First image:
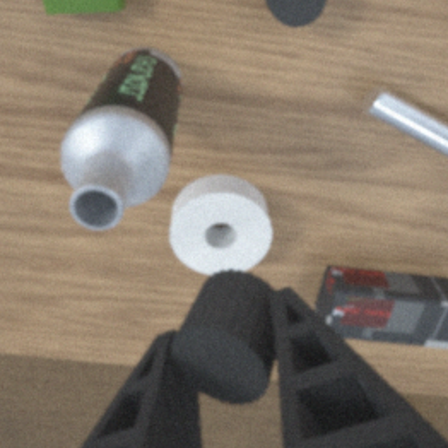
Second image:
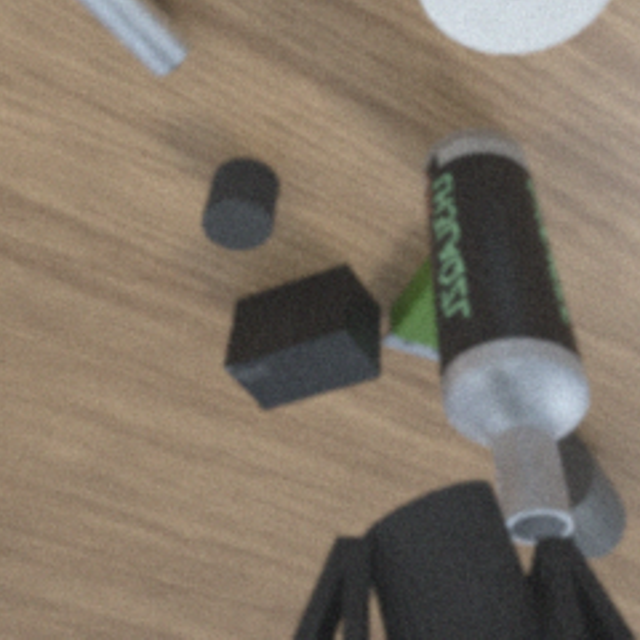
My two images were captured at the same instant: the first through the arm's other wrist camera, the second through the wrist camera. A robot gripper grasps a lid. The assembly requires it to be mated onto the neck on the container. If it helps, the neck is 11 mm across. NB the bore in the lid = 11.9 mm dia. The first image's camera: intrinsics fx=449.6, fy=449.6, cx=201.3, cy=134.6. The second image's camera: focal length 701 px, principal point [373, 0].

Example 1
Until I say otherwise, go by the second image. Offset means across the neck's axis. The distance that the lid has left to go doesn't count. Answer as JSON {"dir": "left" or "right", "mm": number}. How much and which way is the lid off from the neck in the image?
{"dir": "left", "mm": 15.1}
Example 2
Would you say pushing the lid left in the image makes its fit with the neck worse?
Yes
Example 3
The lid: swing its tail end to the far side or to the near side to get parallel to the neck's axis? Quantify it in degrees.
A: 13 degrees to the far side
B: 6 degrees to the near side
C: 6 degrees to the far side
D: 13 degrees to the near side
D
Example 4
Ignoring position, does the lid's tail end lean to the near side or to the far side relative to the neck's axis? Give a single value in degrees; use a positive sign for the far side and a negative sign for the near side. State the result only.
+13
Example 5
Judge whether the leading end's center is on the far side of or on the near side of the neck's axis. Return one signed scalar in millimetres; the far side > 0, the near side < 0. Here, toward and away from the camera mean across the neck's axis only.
-30.0
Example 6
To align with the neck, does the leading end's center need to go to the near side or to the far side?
far side
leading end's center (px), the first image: [242, 305]
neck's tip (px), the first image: [96, 209]
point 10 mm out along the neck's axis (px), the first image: [83, 240]
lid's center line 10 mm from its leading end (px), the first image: [226, 345]
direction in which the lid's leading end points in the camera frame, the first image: [0.36, -0.39, 0.85]
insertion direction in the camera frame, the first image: [0.01, -0.42, 0.91]
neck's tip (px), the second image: [538, 528]
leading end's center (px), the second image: [427, 513]
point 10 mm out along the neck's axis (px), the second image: [552, 607]
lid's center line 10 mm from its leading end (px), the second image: [459, 612]
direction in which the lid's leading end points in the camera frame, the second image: [-0.31, -0.61, 0.73]
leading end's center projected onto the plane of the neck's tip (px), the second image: [422, 429]
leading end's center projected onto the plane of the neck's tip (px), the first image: [239, 269]
